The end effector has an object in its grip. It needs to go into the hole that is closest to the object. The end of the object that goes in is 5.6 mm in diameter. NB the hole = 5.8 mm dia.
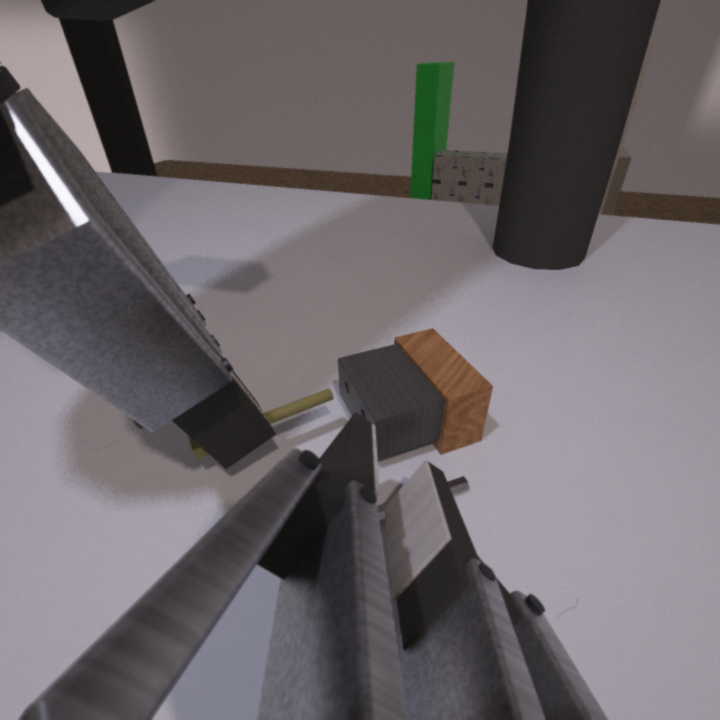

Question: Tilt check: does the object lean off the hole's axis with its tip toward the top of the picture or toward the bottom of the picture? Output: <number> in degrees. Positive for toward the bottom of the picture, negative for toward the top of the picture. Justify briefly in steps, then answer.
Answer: Tip at (330, 394)
50 mm back along its center line: (221, 436)
If it were straight, that would be at (218, 424)
The difference has a component of 11.8 px toward the bottom of the picture
At about 2.42 px/mm, that's 11.8 / 2.42 = 4.9 mm
Its back end leans asin(4.9 / 50) = 6° that way, so its tip points toward the top of the picture
Answer: -6
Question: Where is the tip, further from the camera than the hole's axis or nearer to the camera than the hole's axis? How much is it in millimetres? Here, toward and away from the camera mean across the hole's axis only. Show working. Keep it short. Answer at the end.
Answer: Tip at (330, 394), hole at (346, 387)
Gap along the axis ≈ 8.8 mm
Pushed straight in, it lands at (348, 389)
Its miss has a component of 1.4 px nearer to the camera
Scale that way ≈ 0.53 px/mm
Offset = 1.4 / 0.53 = 2.6 mm
Answer: nearer, 2.6 mm
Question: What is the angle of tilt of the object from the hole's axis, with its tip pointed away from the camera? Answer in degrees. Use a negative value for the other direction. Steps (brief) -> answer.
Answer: If it were straight, the object would be seen about 78° from end-on
It's seen about 72° from end-on
Its back end leans 78 - 72 = 6° nearer to the camera, so its tip points further from the camera
Answer: +6
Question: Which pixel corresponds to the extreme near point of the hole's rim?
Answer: (348, 387)
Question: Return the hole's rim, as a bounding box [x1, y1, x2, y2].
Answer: [344, 381, 349, 393]
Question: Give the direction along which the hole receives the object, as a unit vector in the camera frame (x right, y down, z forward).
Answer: [0.93, -0.23, 0.29]
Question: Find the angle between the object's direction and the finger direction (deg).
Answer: 71°
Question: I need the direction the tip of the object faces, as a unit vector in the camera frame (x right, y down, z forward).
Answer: [0.86, -0.31, 0.40]
